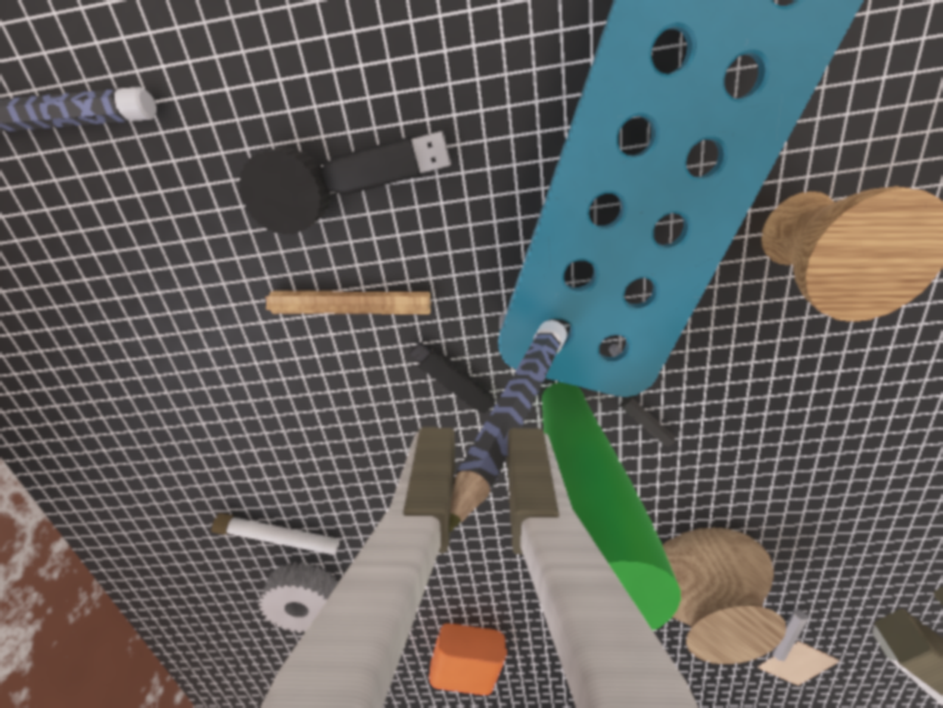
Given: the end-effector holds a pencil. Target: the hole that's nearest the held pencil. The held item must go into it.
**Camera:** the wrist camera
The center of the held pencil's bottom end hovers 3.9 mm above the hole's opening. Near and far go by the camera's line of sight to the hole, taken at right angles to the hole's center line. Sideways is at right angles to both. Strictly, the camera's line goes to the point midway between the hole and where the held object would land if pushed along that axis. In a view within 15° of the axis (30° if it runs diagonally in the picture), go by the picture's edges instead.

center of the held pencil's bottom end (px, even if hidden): (553, 332)
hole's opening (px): (556, 333)
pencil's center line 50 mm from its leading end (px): (511, 411)
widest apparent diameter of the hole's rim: 31 px
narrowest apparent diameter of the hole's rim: 27 px
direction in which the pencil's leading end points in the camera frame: [0.38, -0.49, 0.79]
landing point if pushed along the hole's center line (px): (551, 327)
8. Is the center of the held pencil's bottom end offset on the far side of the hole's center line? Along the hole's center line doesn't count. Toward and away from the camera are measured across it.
no
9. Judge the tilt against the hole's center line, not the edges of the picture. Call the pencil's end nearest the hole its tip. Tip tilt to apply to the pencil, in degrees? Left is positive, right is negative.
+21°
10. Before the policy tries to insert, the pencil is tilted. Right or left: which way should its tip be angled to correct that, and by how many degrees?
Left, 21 degrees
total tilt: 21 deg
